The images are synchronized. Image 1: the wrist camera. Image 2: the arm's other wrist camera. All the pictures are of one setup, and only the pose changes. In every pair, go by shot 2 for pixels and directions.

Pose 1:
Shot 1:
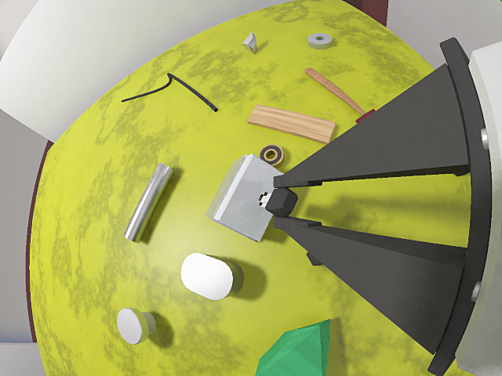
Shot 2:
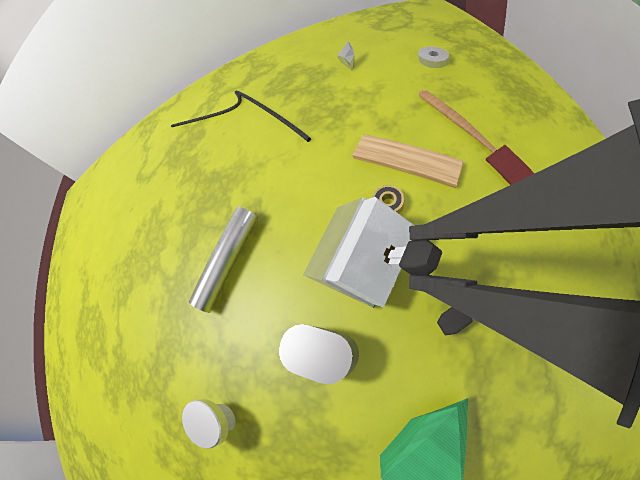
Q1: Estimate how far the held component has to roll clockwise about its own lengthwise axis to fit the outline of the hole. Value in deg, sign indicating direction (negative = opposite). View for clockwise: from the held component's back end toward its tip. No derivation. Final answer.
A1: -1.1
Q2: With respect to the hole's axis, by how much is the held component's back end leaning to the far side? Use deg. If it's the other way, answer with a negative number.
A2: 0.2
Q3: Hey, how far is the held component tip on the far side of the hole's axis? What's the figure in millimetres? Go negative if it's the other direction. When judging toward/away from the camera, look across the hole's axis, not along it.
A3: -1
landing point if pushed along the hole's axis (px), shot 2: (389, 257)

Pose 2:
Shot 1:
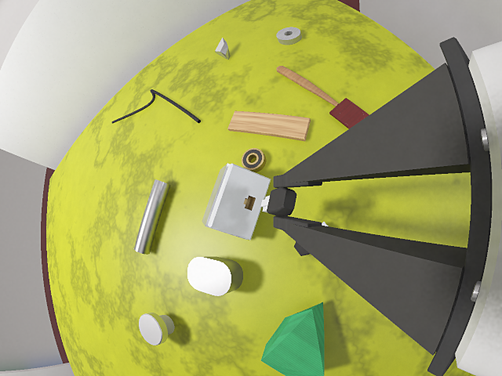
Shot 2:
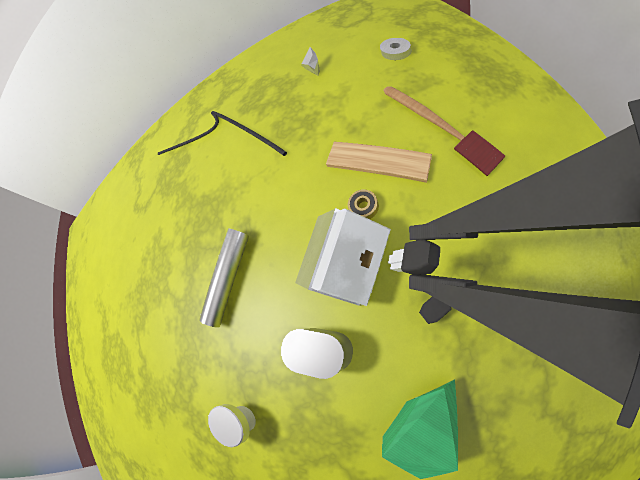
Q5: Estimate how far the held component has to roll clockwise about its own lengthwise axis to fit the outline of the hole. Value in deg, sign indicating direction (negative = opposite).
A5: 3.7
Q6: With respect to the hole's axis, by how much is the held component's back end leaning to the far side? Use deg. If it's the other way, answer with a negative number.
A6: 1.1
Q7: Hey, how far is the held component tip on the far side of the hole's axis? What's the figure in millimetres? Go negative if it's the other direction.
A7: 5
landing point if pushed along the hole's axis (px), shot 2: (373, 260)

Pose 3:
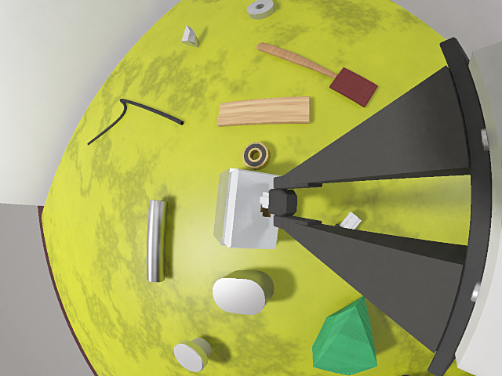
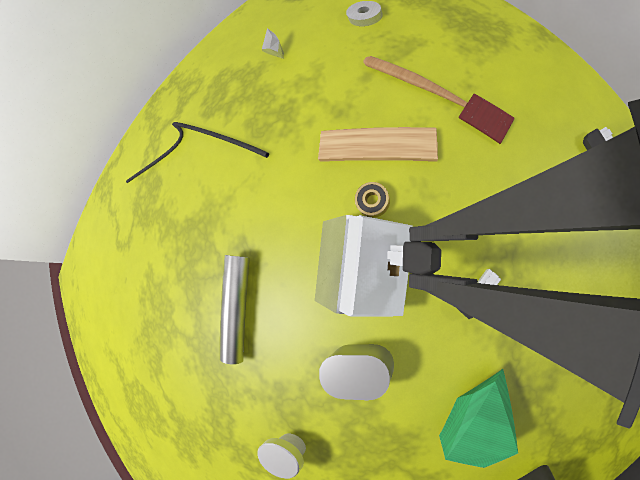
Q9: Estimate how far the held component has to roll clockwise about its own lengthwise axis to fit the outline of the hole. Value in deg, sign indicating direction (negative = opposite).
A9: 6.6
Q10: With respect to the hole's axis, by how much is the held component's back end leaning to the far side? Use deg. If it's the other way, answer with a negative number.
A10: 3.8
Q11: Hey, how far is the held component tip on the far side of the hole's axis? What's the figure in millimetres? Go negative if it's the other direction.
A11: -2
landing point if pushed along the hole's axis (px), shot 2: (393, 254)

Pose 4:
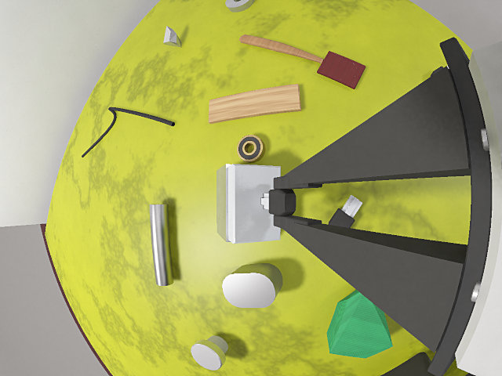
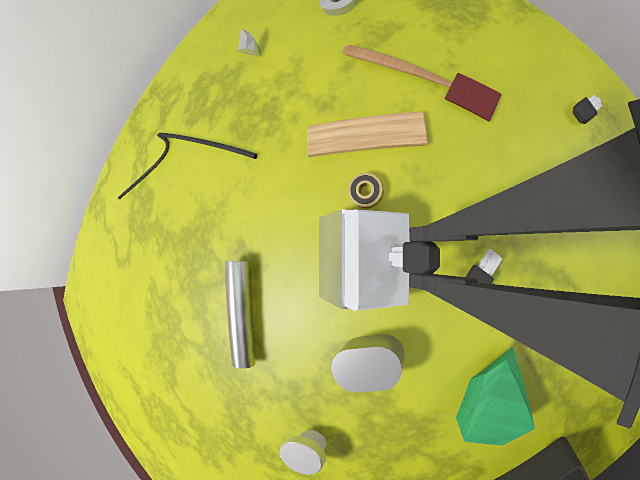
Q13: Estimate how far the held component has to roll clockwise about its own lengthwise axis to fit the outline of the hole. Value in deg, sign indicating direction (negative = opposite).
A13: 0.0
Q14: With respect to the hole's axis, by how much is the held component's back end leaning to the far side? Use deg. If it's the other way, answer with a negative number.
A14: 0.0
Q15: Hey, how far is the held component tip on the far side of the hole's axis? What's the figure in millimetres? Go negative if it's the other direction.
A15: 0
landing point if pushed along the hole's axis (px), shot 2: (395, 256)

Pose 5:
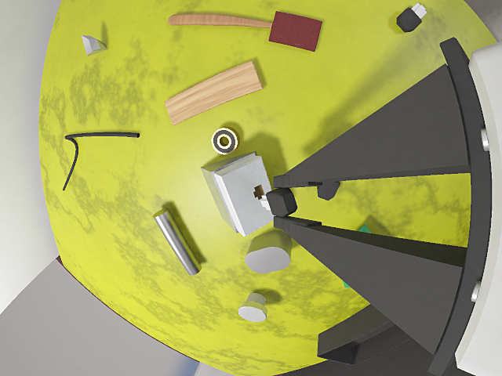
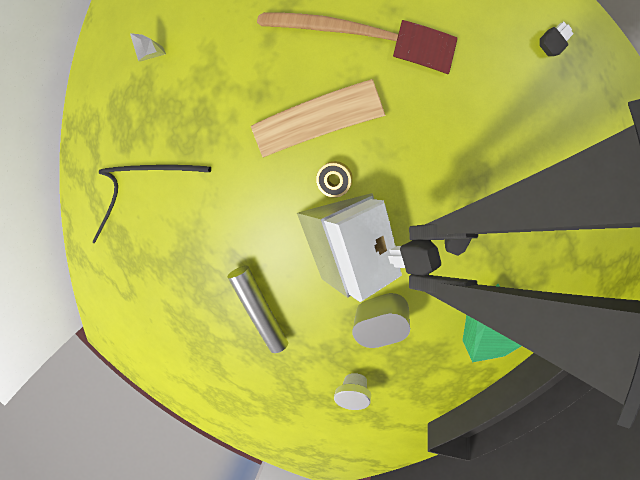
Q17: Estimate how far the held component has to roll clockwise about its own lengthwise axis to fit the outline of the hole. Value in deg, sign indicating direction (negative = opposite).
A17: -5.1
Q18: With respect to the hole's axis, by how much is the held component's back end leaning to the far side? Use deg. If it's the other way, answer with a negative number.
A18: -9.6
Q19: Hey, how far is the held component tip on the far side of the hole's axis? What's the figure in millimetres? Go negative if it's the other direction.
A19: -2
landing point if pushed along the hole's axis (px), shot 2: (378, 250)
